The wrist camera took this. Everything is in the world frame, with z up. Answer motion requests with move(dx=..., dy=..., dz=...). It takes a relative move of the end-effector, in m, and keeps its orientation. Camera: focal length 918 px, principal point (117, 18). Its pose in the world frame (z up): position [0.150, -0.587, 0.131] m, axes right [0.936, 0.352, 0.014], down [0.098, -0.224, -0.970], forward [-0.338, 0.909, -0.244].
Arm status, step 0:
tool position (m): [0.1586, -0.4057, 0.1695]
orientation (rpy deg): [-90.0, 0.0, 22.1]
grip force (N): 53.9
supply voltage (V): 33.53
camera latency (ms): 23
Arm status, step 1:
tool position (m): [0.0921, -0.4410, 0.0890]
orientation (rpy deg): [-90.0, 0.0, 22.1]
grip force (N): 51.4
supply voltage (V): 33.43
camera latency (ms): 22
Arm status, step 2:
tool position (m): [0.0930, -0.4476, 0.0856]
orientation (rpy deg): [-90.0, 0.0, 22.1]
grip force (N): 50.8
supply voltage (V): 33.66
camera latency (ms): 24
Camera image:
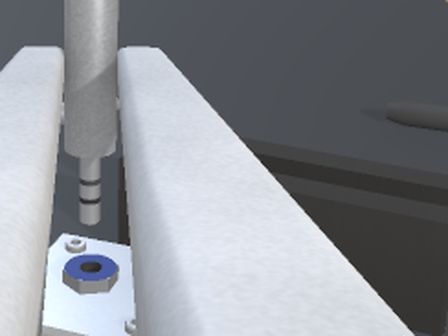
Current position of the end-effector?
[0.0930, -0.4476, 0.0856]
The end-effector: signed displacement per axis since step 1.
[0.0009, -0.0066, -0.0034]
